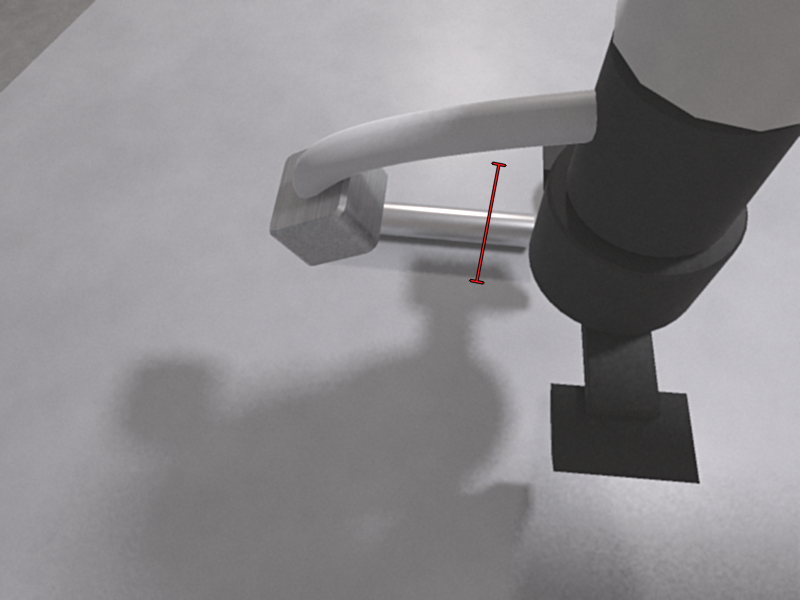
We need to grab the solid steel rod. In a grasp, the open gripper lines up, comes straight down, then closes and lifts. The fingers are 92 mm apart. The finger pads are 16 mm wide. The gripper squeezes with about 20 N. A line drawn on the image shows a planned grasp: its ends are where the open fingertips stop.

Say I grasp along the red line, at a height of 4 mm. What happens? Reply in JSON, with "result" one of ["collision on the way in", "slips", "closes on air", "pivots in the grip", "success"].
{"result": "success"}
